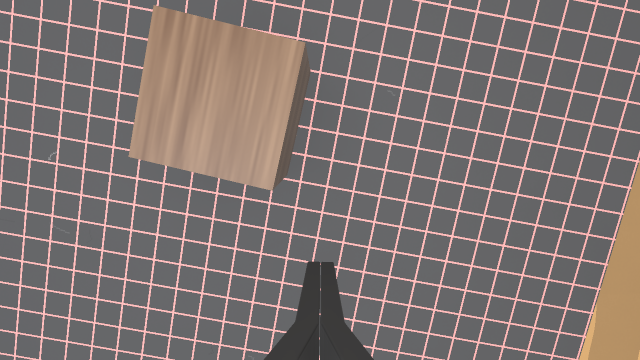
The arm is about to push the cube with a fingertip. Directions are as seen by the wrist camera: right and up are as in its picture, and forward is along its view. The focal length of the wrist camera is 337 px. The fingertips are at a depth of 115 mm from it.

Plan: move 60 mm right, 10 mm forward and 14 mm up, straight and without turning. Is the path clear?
Yes

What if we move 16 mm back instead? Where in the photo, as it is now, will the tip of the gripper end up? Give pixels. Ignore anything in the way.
(320, 302)

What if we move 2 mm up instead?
(320, 279)
